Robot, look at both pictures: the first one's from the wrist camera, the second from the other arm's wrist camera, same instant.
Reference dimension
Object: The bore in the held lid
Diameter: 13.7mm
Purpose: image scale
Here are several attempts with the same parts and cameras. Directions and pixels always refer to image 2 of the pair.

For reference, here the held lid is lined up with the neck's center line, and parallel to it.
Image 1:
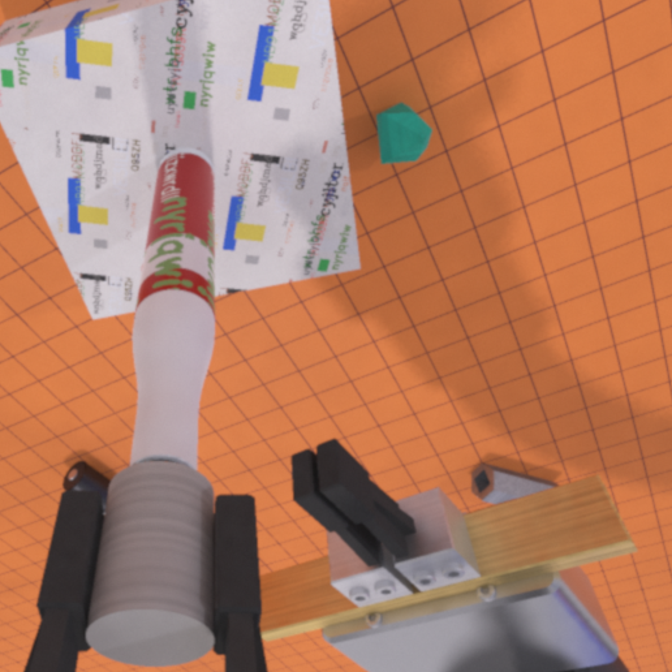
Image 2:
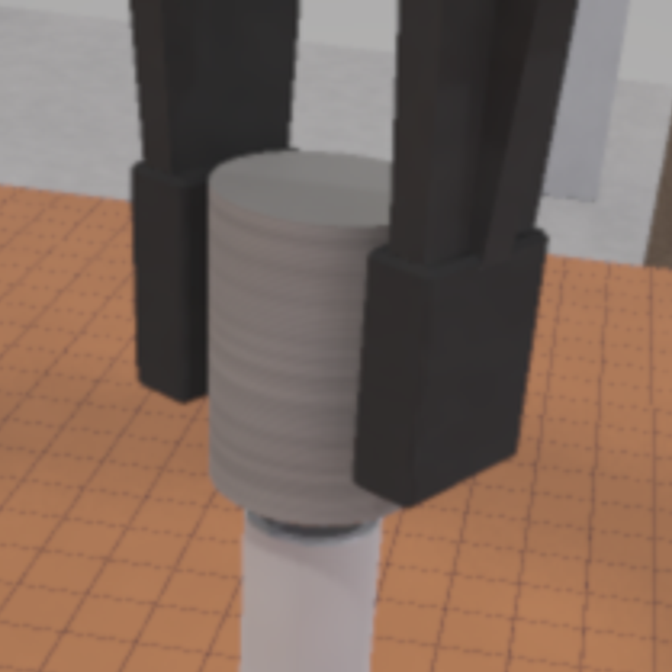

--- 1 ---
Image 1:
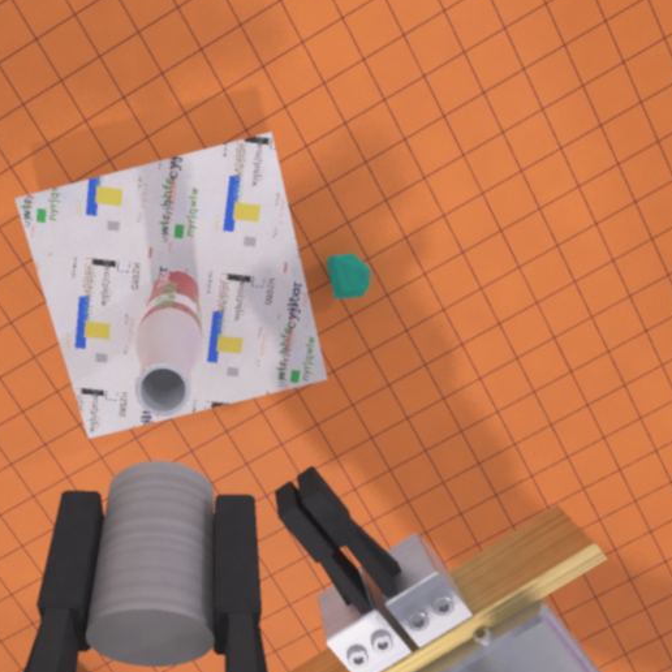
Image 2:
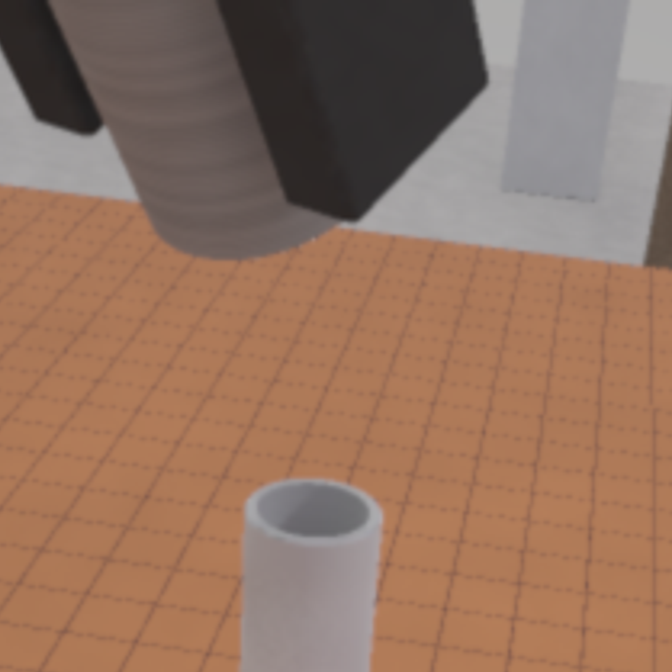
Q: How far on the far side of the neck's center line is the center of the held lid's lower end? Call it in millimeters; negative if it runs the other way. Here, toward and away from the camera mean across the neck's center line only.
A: -6.5
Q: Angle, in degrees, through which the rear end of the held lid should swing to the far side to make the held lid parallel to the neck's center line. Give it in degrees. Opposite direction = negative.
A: 20
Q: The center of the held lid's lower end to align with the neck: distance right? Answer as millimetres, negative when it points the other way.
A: 4.4
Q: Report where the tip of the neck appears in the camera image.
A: (313, 509)
